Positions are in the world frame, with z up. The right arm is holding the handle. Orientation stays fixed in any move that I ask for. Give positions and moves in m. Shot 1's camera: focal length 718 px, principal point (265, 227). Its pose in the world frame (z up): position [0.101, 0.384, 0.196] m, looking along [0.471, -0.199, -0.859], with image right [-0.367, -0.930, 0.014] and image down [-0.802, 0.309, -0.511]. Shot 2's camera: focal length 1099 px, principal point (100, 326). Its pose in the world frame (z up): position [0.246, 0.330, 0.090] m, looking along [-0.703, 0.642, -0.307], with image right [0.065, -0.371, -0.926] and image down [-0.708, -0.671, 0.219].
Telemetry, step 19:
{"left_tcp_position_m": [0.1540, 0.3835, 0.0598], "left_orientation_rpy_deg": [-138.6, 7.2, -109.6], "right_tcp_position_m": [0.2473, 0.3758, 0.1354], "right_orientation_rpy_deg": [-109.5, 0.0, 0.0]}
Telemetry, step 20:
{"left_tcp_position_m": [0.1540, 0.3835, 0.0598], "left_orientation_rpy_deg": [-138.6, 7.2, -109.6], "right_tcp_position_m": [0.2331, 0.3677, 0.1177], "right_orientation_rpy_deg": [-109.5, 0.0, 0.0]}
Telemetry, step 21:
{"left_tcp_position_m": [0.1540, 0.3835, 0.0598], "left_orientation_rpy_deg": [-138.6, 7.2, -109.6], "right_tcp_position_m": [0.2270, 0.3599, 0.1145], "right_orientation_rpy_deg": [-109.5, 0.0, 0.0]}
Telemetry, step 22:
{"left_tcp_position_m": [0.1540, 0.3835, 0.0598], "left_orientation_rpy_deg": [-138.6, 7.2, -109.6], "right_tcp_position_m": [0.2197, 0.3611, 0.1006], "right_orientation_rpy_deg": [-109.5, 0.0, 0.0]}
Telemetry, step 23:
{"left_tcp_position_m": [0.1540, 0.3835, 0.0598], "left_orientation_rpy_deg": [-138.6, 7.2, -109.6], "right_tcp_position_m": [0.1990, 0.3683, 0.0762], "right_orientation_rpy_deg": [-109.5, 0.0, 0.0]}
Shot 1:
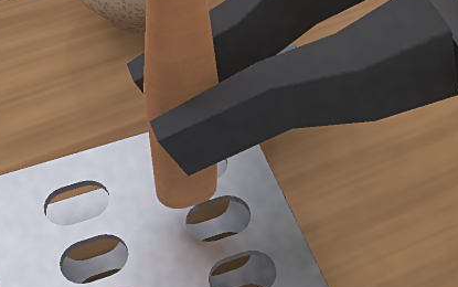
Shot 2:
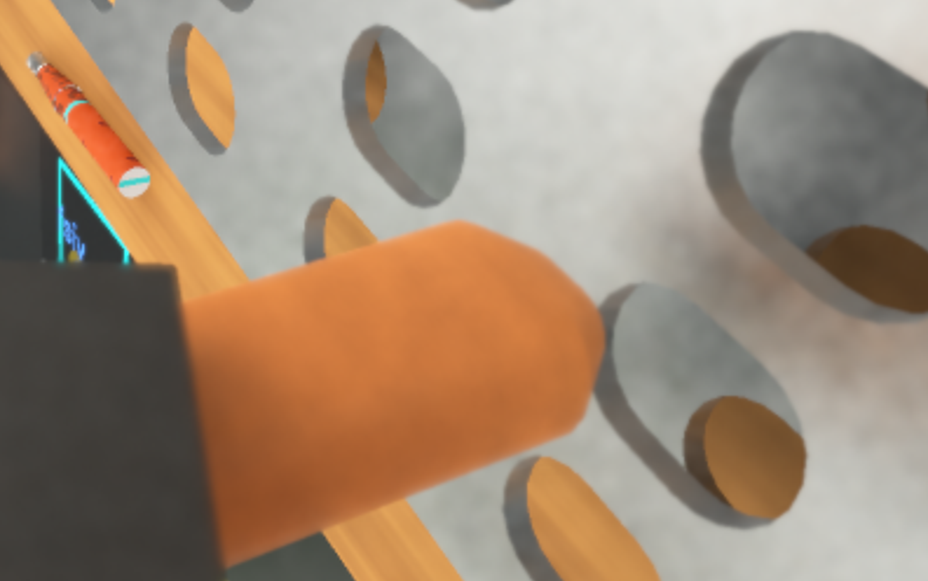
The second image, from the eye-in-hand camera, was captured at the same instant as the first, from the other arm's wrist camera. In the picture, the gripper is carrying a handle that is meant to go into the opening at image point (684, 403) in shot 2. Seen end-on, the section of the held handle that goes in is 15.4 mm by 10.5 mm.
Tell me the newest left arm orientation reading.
[-138.6, 7.2, -109.6]
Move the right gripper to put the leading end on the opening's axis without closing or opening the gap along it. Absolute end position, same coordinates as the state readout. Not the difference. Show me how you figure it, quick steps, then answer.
Now at [0.1990, 0.3683, 0.0762]
Move by [-0.0045, -0.0065, 0.0000]
x: 0.1990 - 0.0045 = 0.1945
y: 0.3683 - 0.0065 = 0.3618
z: 0.0762 + 0.0000 = 0.0762
Answer: [0.1945, 0.3618, 0.0762]
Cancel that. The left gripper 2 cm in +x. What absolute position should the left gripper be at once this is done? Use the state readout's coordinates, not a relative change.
[0.1740, 0.3835, 0.0598]
